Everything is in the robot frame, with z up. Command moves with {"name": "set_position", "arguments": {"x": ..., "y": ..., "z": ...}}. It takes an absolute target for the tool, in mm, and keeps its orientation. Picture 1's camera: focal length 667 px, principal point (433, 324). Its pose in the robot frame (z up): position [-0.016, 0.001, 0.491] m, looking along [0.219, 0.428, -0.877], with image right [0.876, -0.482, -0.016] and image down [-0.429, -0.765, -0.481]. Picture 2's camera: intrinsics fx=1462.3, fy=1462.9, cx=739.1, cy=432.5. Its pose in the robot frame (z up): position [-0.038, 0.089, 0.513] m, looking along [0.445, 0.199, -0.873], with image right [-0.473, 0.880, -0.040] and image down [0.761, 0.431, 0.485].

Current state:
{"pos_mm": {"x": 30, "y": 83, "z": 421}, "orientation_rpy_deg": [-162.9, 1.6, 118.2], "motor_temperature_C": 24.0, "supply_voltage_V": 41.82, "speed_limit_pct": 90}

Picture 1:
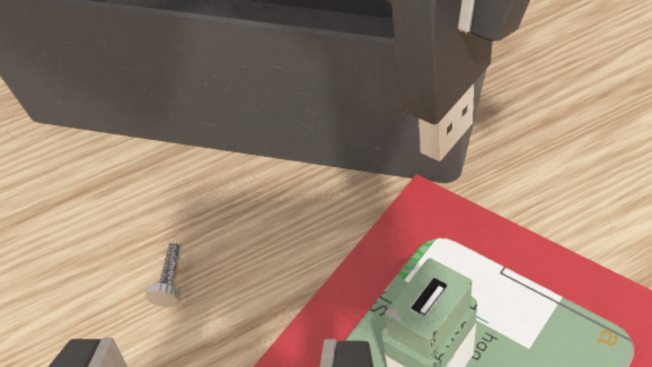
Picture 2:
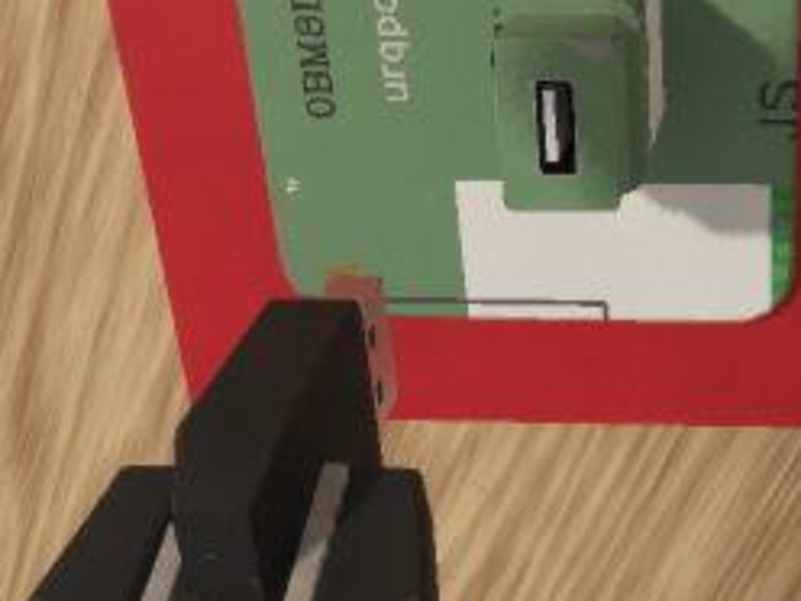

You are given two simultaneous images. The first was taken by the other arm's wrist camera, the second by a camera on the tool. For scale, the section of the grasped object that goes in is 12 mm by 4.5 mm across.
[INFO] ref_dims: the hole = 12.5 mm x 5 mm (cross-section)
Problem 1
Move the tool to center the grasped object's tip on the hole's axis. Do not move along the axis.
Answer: {"name": "set_position", "arguments": {"x": 28, "y": 90, "z": 421}}
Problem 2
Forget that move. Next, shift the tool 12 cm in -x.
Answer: {"name": "set_position", "arguments": {"x": -90, "y": 83, "z": 421}}
